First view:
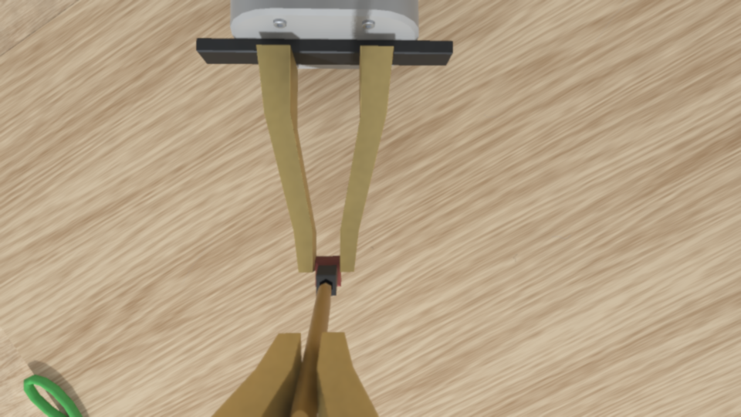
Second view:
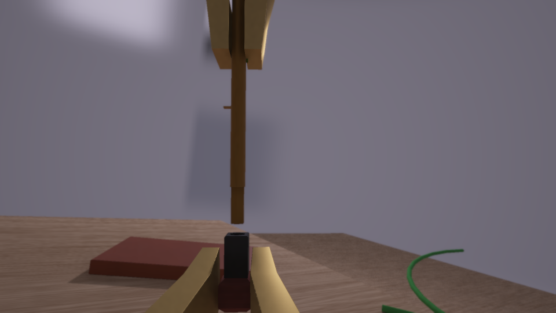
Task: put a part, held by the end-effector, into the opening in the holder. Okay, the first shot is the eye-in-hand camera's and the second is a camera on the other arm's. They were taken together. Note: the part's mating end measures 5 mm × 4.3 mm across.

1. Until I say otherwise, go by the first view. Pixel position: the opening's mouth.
(326, 285)

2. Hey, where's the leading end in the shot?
(325, 288)

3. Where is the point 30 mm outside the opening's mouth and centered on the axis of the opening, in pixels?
(320, 317)

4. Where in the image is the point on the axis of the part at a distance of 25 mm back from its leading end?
(321, 316)

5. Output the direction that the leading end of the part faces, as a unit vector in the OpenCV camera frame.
[-0.05, -0.16, 0.99]

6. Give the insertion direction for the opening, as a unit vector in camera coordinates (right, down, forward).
[-0.05, -0.16, 0.99]

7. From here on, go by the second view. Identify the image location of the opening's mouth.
(237, 233)

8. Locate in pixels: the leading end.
(237, 223)

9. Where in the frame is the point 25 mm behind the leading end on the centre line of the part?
(238, 149)

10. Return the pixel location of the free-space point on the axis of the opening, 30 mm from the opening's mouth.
(238, 145)

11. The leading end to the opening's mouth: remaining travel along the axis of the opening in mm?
3 mm

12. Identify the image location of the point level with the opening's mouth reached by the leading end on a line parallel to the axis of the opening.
(237, 233)

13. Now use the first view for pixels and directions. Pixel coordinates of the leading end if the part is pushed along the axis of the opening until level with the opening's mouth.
(326, 285)

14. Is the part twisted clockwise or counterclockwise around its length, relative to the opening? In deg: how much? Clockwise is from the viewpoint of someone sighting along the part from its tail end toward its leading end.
0°
